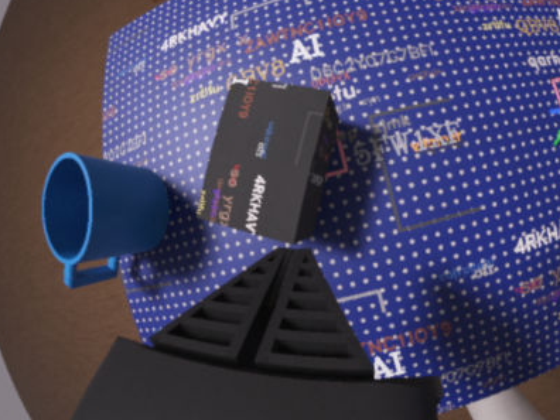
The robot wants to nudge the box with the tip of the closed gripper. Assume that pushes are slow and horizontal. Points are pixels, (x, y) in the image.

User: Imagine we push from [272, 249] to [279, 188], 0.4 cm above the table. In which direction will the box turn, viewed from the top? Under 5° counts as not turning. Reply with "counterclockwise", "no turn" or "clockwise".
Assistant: no turn
